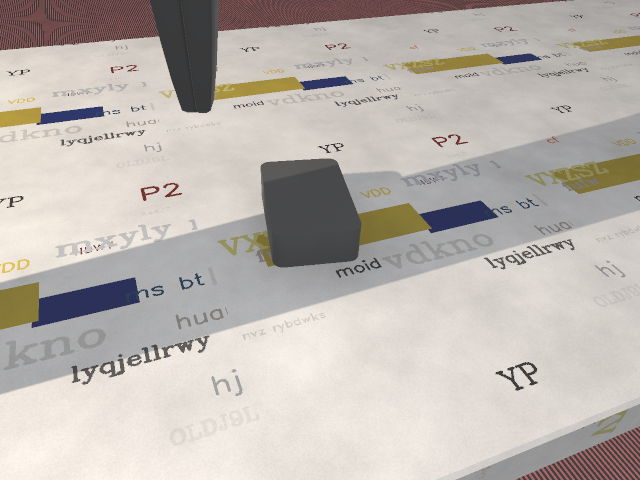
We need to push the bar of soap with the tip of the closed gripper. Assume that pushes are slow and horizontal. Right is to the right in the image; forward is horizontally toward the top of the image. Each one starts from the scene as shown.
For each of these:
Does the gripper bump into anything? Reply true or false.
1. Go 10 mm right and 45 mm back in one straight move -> false
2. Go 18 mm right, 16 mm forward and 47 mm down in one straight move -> false
